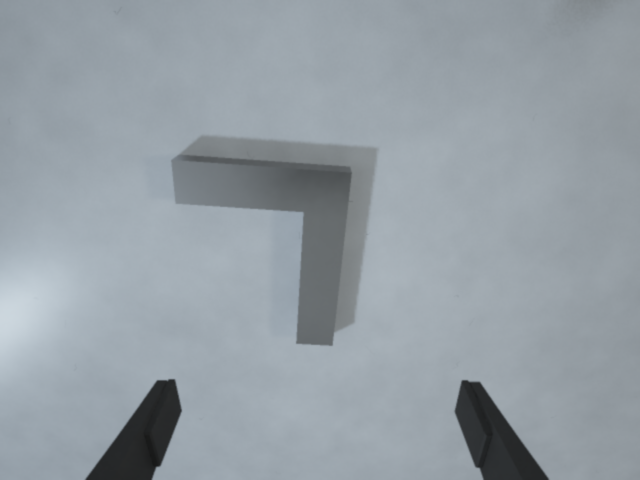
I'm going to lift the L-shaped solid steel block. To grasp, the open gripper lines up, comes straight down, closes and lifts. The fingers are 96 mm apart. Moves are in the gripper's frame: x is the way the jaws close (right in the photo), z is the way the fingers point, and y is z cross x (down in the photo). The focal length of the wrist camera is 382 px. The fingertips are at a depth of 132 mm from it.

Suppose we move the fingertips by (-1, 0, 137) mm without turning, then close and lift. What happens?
It's held firmly, and lifts cleanly.

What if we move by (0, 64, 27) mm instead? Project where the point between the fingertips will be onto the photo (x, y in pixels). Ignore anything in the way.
(318, 445)
